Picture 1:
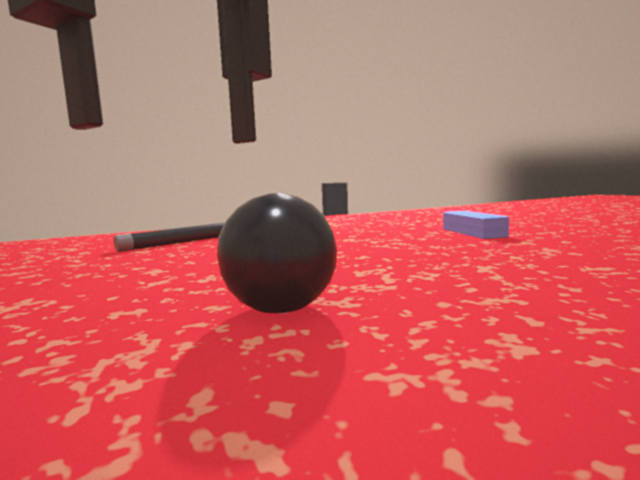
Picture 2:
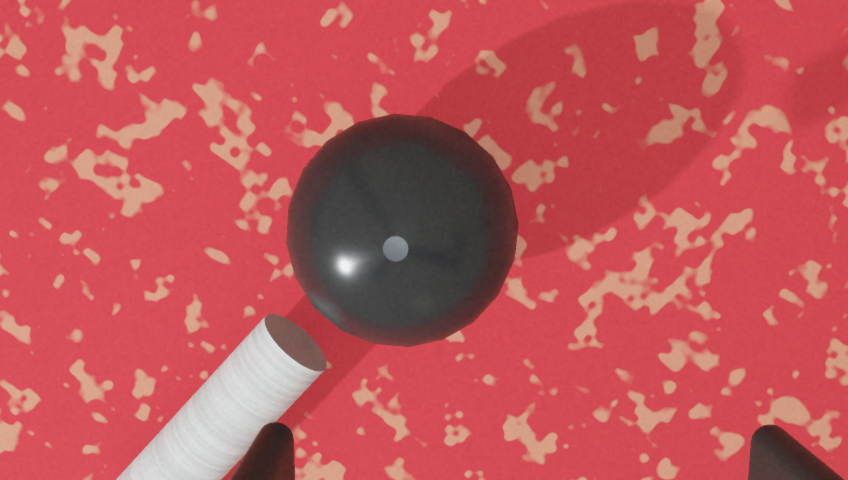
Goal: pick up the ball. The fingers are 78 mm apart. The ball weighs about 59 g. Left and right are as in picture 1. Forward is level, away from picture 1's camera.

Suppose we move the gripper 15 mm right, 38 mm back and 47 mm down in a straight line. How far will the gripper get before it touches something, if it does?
About 39 mm
